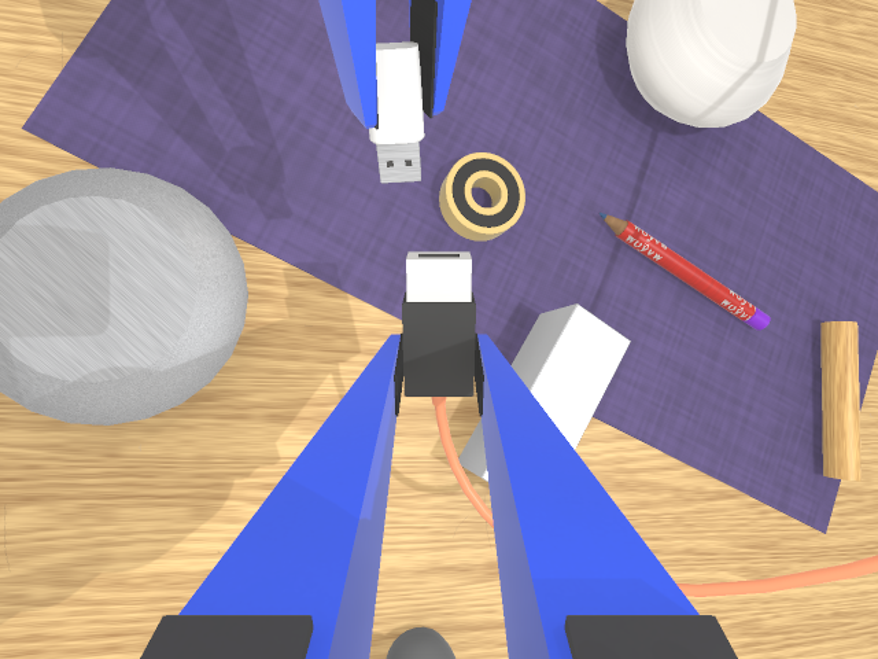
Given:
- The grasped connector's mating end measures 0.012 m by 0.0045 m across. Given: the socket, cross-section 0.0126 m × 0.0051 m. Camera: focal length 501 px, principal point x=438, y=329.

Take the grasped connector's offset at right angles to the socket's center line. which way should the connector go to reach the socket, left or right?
right
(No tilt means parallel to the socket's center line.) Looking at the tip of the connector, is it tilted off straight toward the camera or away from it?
Away
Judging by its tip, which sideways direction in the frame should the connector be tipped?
Left
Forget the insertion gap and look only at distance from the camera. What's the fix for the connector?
Move it toward the camera.
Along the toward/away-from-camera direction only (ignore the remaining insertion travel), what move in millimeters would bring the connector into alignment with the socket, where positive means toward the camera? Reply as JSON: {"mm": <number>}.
{"mm": 3.4}
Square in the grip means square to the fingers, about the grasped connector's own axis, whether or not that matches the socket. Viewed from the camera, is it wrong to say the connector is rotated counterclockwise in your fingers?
Yes
